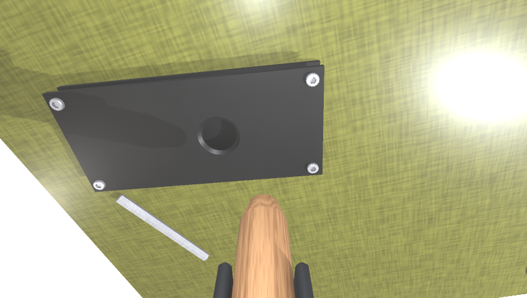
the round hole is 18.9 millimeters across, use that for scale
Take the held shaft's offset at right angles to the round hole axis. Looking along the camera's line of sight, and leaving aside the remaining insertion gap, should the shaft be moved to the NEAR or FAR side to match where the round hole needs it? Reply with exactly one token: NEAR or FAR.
NEAR
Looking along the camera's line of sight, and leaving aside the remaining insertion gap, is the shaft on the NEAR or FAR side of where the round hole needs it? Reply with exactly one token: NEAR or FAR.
FAR
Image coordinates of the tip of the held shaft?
(263, 205)
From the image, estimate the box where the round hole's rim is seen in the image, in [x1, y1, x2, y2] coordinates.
[200, 120, 236, 151]
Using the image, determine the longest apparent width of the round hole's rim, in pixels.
36
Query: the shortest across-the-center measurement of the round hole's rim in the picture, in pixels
31
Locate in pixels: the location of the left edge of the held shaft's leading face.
(249, 203)
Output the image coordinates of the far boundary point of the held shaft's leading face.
(261, 215)
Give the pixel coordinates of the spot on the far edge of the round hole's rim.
(217, 151)
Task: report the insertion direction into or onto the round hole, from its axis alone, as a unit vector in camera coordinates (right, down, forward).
[0.00, -0.50, 0.87]
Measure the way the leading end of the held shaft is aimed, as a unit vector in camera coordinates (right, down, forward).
[0.00, -0.50, 0.87]
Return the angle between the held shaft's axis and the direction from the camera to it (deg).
42.3
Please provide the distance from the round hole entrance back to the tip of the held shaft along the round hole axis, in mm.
41
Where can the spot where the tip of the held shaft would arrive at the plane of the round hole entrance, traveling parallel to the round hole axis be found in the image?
(263, 153)
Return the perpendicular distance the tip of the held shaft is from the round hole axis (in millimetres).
26
